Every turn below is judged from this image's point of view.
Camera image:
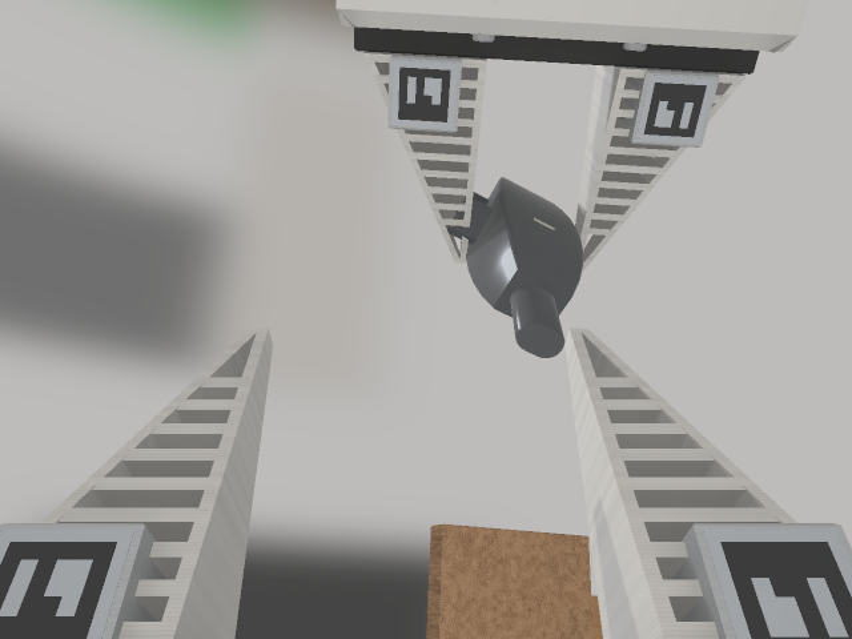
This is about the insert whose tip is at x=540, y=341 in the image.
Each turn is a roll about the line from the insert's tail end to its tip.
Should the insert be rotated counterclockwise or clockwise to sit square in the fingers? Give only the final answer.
counterclockwise
